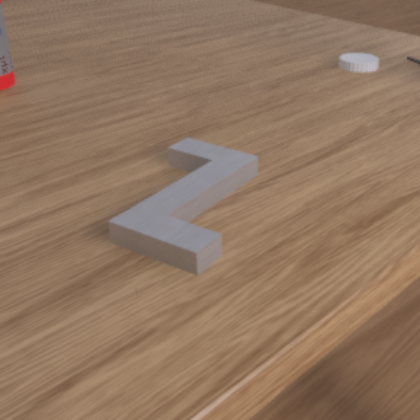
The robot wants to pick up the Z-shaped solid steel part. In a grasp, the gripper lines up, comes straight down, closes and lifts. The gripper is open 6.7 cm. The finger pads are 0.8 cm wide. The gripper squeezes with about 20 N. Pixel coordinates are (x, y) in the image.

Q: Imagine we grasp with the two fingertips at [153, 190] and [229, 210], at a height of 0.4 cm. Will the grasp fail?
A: No.
